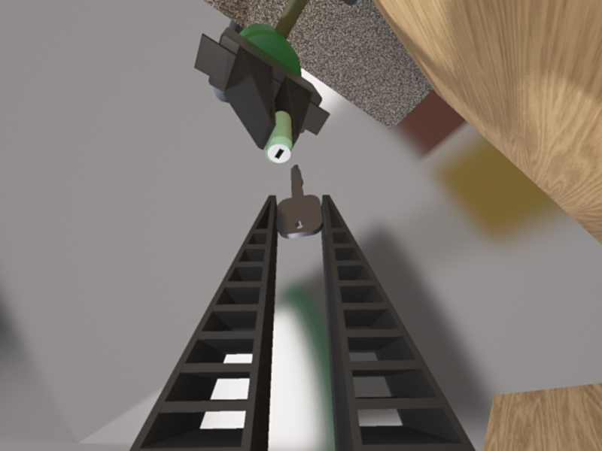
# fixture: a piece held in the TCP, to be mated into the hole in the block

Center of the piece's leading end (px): [296, 166]
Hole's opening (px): [279, 153]
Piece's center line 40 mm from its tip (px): [299, 223]
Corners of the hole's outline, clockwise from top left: [279, 148], [284, 150], [278, 159], [274, 157]
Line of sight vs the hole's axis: 37.7°
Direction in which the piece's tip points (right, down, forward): [-0.05, -0.82, 0.58]
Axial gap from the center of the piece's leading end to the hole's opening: 4 mm
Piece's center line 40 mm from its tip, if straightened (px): [300, 223]
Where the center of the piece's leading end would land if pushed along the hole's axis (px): [296, 162]
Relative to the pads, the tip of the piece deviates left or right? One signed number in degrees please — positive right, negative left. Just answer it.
-2.0
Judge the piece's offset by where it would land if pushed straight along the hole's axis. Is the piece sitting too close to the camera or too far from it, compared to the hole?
Too far
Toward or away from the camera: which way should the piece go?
Toward the camera
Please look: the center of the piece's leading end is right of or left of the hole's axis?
Right
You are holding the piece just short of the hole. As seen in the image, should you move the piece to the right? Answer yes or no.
No
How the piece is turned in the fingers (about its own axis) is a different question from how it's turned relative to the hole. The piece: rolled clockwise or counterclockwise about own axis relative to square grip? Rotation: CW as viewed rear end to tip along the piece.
Counterclockwise
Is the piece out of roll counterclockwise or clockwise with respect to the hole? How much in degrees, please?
Clockwise, 46.6°
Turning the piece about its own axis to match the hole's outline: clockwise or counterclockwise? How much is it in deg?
Counterclockwise, 46.6°
